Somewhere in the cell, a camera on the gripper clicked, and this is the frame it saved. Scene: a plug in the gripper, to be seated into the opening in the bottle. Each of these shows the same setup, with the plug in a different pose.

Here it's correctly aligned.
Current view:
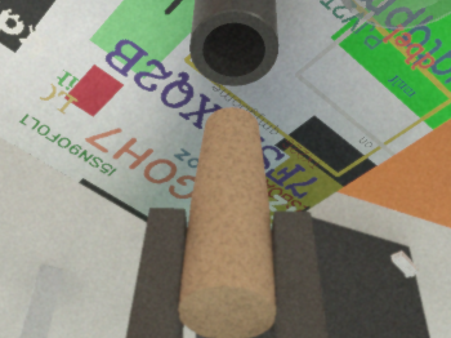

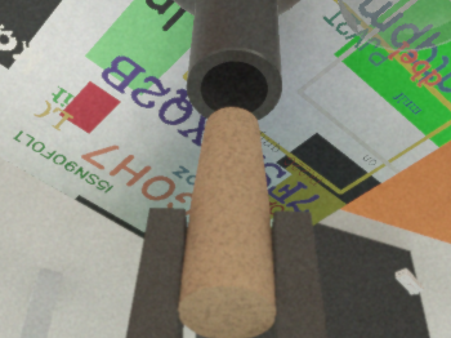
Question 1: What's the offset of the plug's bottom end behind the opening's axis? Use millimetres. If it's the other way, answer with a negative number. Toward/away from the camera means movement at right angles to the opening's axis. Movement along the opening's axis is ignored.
0.0
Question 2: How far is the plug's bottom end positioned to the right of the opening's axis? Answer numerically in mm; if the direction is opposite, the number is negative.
-0.2
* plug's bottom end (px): (232, 128)

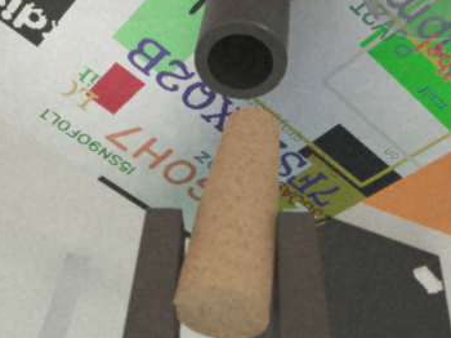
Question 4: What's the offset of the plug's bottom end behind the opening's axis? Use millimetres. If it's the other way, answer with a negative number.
+1.6
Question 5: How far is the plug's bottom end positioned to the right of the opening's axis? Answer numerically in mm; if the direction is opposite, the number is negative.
+4.2
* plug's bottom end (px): (252, 128)

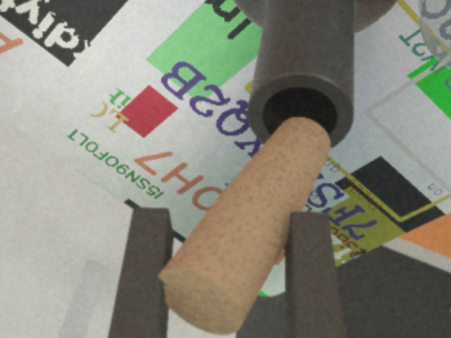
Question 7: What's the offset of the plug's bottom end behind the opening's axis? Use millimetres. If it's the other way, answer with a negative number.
+4.1
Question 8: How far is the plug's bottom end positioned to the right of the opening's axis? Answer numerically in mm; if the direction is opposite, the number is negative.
+1.3
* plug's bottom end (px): (304, 140)

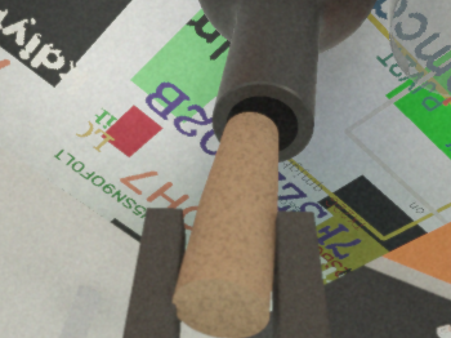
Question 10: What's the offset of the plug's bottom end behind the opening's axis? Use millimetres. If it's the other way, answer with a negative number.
+1.4
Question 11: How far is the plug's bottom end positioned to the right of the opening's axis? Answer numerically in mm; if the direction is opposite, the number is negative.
-1.8
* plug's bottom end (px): (251, 134)

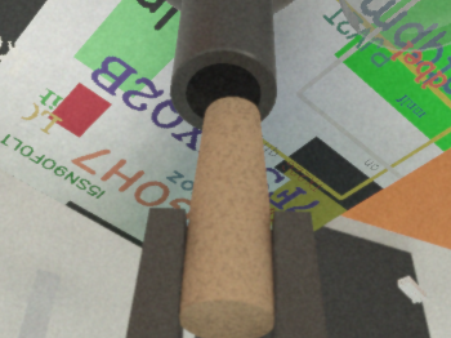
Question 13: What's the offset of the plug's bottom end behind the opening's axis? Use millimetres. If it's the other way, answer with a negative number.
+4.7
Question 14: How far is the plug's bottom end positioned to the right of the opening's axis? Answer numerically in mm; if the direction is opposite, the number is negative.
+1.9
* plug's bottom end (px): (232, 117)

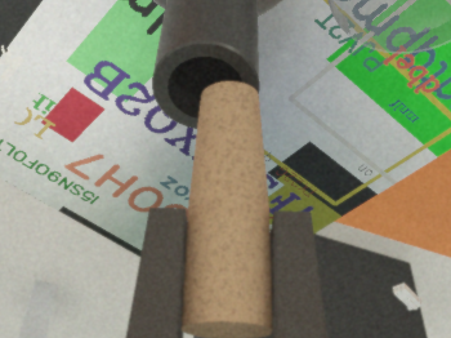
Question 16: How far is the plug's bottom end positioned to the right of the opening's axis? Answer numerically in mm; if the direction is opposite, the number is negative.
+4.7
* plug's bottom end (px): (229, 97)

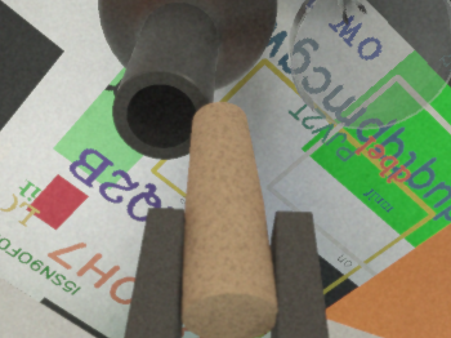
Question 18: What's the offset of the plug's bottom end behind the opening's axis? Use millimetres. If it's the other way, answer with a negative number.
-2.4
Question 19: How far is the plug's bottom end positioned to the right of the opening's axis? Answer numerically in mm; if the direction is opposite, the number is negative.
+11.7
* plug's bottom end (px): (219, 122)
